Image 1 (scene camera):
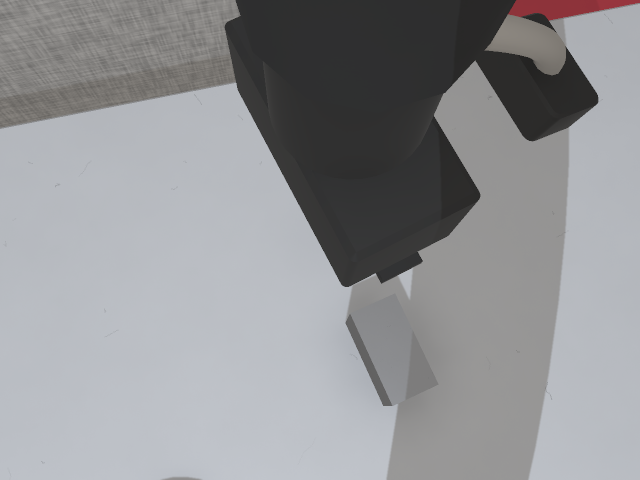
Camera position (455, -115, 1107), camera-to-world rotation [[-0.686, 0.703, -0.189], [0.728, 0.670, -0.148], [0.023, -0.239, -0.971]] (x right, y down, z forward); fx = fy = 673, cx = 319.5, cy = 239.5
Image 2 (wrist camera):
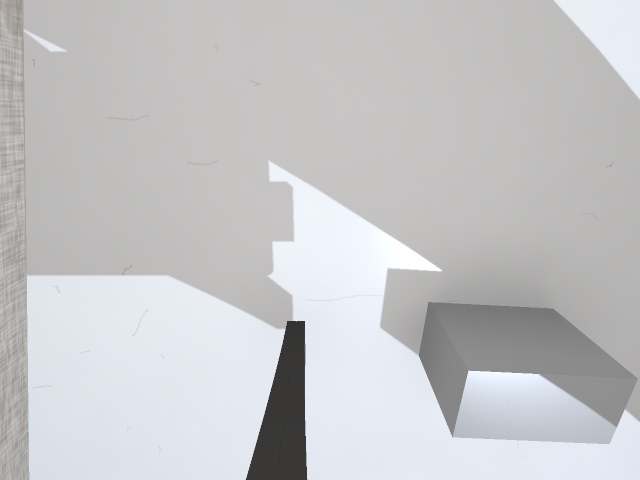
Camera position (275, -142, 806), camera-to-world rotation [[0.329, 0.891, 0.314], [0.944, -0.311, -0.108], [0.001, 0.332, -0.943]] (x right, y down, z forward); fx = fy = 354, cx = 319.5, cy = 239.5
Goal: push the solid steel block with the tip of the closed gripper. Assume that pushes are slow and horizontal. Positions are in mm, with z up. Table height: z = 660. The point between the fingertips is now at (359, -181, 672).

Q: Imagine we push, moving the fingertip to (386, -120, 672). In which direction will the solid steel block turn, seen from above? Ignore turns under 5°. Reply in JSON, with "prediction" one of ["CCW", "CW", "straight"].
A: {"prediction": "straight"}
